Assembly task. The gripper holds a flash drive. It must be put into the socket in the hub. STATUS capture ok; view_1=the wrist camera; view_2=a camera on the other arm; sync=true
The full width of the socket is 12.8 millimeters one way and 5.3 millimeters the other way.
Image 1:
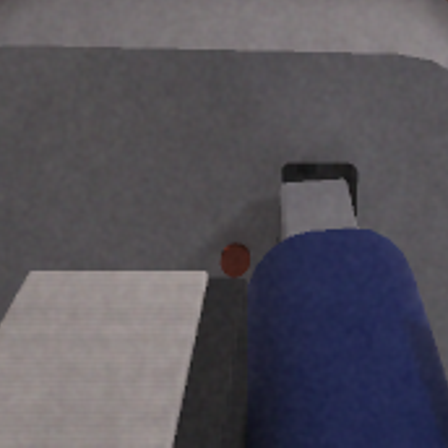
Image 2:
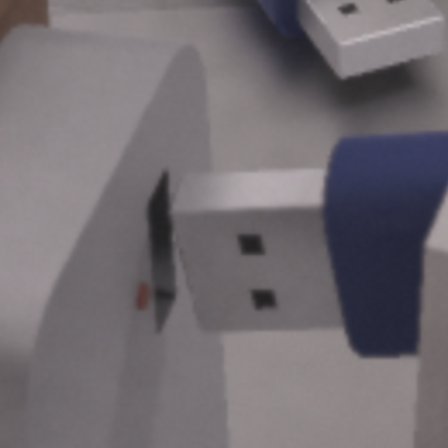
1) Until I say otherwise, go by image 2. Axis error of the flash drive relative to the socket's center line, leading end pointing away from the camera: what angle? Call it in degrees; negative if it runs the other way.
1
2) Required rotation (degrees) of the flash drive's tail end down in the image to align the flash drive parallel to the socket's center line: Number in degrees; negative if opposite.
10
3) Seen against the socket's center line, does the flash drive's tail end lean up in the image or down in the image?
Up
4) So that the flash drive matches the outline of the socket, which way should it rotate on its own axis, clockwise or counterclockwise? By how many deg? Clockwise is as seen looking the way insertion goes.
Clockwise, 2 deg
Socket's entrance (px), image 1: (315, 259)
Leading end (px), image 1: (313, 279)
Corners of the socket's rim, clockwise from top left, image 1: (281, 161), (358, 163), (350, 357), (273, 356)
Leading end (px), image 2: (189, 255)
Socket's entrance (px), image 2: (162, 252)
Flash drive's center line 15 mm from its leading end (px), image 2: (385, 247)
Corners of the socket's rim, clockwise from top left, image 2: (167, 162), (177, 296), (157, 339), (146, 204)
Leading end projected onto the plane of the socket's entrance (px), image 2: (161, 251)
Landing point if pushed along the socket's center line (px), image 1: (314, 256)
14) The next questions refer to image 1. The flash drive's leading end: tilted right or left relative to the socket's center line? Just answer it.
Left
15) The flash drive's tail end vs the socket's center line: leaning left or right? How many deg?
Right, 5 deg
